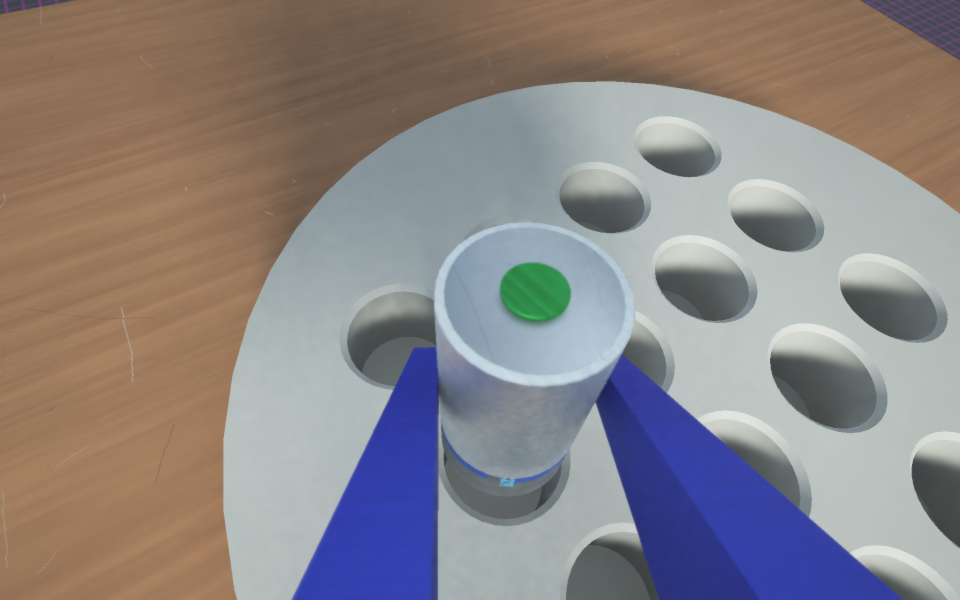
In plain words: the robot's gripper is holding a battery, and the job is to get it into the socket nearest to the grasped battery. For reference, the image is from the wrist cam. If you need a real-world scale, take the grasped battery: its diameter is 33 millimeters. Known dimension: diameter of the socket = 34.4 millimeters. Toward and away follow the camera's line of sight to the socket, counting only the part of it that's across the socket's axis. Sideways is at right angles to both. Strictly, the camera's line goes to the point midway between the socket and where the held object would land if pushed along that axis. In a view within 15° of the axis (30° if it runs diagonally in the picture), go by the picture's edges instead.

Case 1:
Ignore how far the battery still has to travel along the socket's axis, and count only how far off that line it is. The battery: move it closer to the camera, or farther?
Closer
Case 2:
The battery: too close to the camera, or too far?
Too far
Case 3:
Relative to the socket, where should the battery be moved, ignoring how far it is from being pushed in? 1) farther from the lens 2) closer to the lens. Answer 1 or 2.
2
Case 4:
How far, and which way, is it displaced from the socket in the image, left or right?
2.0 mm left
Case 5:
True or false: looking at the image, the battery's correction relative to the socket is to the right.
True
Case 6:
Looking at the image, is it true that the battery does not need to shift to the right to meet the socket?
No
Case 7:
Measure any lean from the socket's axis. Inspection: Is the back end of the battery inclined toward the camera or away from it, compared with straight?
The back end is inclined 3° away from the camera.
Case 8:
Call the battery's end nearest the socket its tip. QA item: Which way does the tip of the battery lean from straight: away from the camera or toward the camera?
The tip leans 3° toward the camera.
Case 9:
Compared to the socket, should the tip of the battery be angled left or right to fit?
Left.
